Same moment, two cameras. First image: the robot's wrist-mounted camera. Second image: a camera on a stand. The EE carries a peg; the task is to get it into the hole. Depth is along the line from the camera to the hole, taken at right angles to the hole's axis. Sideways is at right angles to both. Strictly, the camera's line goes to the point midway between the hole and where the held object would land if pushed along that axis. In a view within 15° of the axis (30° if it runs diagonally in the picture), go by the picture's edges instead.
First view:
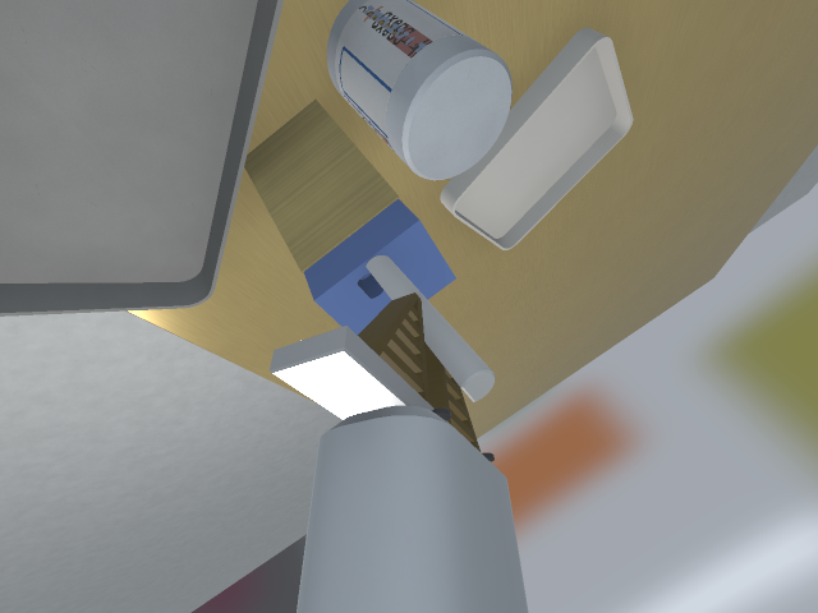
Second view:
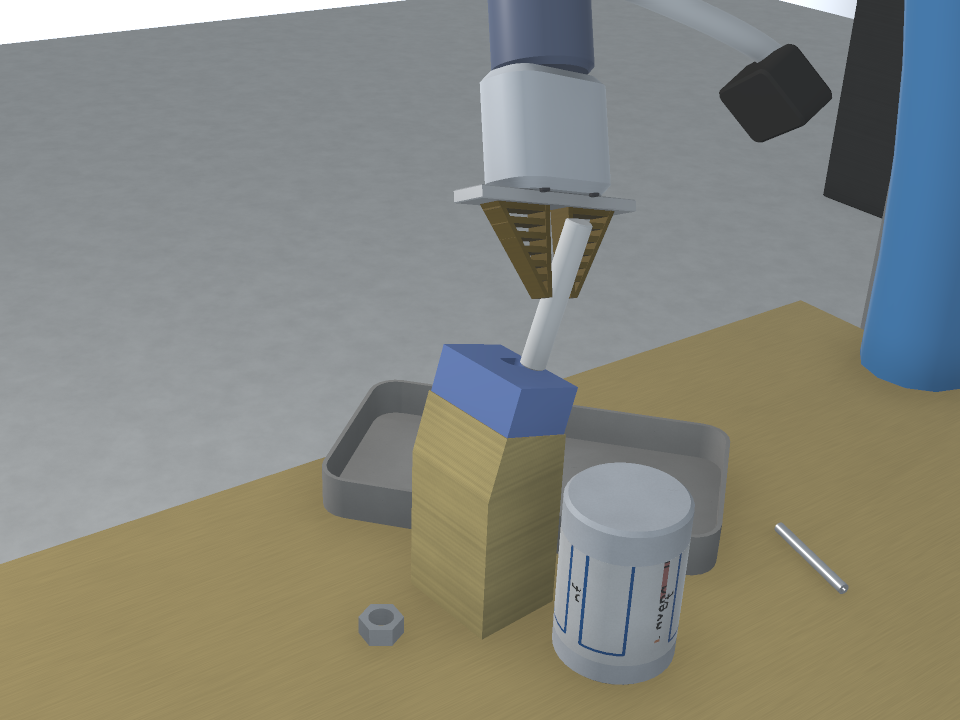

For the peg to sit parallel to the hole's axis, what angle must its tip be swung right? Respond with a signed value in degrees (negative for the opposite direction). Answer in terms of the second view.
1.6
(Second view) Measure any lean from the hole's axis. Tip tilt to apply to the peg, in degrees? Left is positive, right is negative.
-1.6°
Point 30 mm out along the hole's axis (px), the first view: (395, 327)
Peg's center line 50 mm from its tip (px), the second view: (563, 269)
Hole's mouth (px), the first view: (371, 286)
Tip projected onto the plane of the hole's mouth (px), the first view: (377, 267)
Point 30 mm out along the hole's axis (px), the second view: (530, 302)
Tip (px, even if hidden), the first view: (378, 268)
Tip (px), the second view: (532, 365)
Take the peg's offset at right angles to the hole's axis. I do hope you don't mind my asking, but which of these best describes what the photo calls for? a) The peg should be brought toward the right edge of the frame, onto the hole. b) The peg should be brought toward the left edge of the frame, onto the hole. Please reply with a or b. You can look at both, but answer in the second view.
b
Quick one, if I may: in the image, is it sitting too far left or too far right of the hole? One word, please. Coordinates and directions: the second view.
right
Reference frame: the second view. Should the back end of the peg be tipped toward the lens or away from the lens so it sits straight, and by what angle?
Away from the lens, 4.1°
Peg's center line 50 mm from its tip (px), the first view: (436, 338)
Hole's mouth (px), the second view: (513, 361)
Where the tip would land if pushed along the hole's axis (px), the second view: (532, 366)
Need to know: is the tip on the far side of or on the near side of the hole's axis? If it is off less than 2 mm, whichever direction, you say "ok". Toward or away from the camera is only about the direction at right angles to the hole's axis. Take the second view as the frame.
ok
